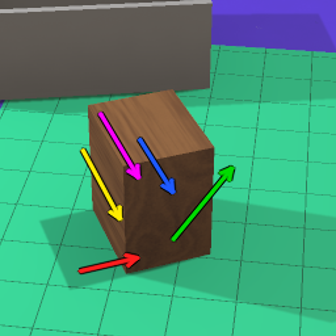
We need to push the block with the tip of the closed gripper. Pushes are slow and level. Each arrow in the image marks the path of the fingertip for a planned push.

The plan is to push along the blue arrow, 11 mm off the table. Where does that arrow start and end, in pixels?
From (139, 139) to (172, 191)

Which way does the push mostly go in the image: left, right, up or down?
down

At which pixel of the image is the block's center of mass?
(149, 180)

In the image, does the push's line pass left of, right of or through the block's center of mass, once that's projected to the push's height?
Right of it

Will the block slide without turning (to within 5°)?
No
